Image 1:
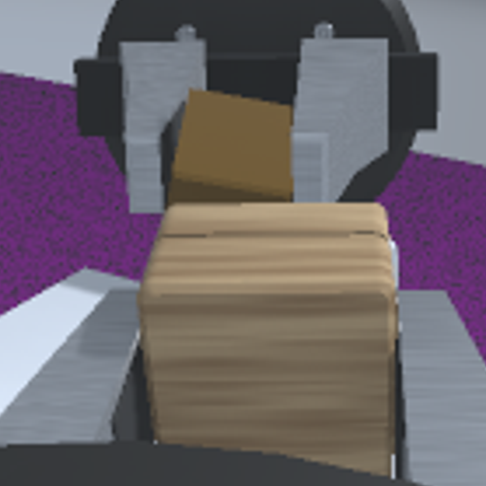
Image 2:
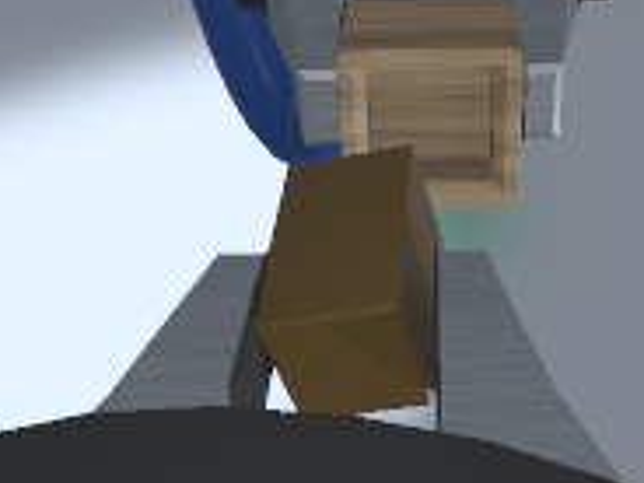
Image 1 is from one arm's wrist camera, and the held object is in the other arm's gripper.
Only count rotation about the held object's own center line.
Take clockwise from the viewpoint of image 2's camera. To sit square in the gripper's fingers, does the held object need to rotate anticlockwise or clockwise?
clockwise
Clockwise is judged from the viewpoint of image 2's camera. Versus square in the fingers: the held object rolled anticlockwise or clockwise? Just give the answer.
anticlockwise
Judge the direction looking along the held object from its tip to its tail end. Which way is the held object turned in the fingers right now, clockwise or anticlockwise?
clockwise
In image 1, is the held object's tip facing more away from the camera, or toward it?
toward
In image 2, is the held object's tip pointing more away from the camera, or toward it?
away
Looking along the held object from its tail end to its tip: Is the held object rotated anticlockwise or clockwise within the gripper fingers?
anticlockwise
